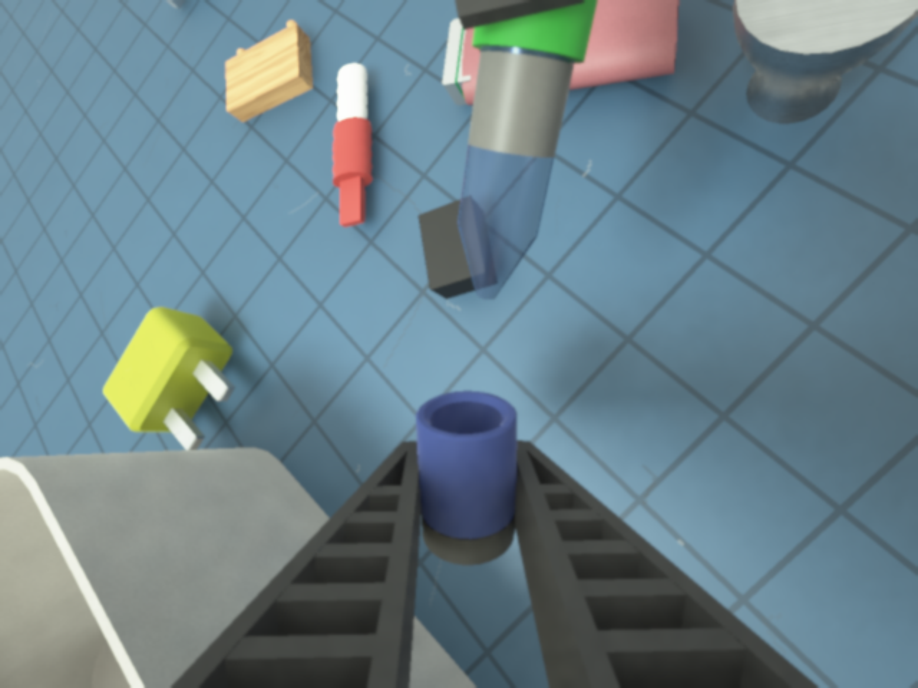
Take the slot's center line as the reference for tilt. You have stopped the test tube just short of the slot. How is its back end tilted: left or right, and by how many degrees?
Right, 9°
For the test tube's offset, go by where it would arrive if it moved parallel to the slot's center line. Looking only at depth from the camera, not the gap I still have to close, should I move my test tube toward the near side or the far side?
Toward the far side.
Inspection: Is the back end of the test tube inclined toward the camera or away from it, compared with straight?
The back end is inclined 7° toward the camera.
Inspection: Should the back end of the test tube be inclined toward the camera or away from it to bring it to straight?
The back end should be inclined 7° away from the camera.
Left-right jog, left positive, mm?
3.3 mm
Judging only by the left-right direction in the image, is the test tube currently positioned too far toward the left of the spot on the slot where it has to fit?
No
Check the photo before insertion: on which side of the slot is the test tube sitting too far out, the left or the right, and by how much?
The right, 3.3 mm
